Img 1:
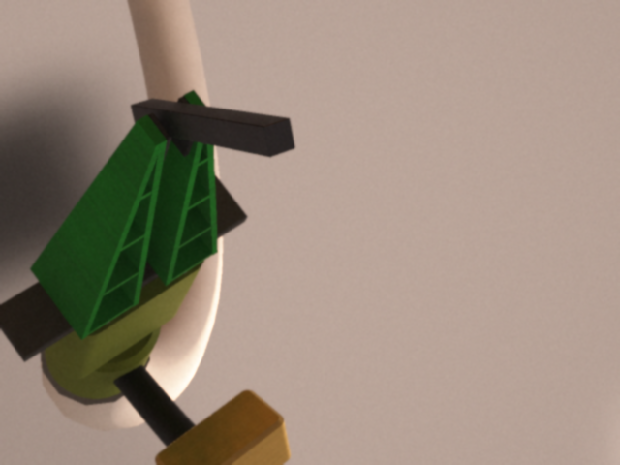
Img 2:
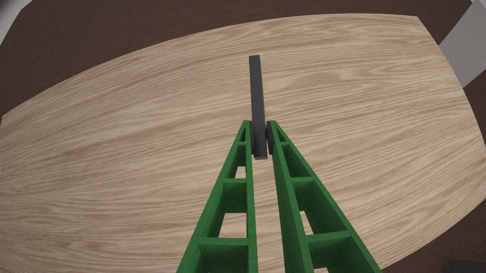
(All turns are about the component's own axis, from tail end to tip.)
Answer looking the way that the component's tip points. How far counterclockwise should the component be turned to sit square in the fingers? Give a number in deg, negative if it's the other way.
-11
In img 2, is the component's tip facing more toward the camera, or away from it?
Away
